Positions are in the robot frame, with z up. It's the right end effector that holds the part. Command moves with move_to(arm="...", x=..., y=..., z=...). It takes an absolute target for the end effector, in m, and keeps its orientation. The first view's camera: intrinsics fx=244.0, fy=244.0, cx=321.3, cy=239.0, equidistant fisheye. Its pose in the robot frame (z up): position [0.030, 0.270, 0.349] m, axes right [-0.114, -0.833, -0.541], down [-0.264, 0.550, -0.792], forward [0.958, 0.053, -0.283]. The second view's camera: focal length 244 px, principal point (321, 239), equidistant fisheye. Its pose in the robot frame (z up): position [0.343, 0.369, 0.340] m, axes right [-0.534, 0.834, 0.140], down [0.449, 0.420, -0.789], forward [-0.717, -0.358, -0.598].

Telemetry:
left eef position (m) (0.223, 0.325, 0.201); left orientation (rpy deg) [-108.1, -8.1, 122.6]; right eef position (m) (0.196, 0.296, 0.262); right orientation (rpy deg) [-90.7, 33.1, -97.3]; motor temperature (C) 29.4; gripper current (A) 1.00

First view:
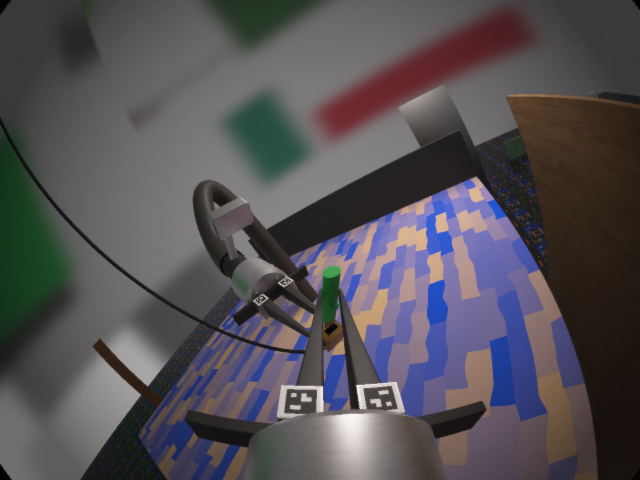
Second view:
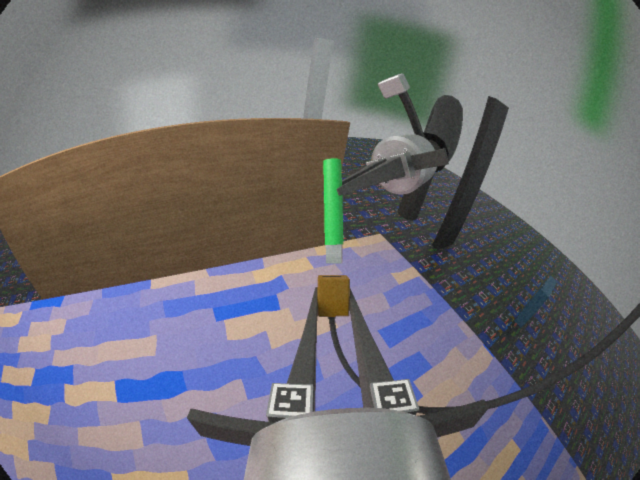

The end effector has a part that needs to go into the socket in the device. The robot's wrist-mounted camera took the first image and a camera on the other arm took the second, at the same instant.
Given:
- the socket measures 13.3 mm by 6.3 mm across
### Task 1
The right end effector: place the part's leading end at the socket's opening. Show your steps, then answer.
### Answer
Now at (0.196, 0.296, 0.262)
Move by (0.004, 0.002, -0.009)
x: 0.196 + 0.004 = 0.200
y: 0.296 + 0.002 = 0.298
z: 0.262 - 0.009 = 0.253
Answer: move_to(arm="right", x=0.200, y=0.298, z=0.253)
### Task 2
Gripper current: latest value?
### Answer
1.00 A
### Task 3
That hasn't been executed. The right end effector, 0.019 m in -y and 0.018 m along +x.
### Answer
move_to(arm="right", x=0.214, y=0.277, z=0.262)
